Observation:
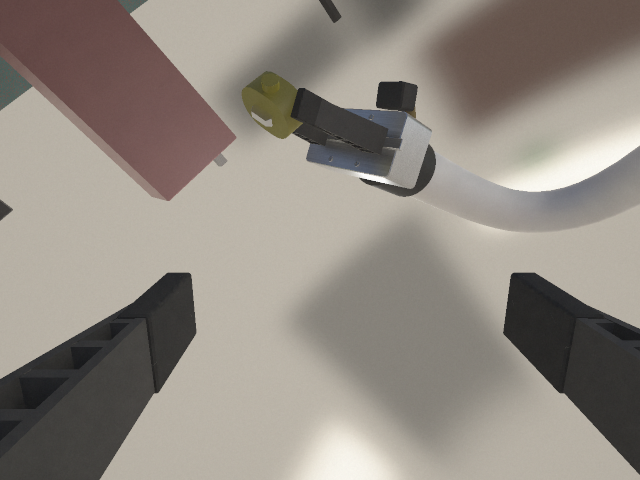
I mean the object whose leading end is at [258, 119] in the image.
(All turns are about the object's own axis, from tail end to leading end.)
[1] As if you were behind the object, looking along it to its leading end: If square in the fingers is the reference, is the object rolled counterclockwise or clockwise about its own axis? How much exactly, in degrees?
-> 32° counterclockwise

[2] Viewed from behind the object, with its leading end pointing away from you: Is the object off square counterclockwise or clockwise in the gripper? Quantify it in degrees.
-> 32° counterclockwise

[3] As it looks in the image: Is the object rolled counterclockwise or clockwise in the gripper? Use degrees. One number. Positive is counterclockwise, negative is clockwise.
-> -32

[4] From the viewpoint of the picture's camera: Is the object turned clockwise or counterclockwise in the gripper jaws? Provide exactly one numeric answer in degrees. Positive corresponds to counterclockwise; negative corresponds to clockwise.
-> -32
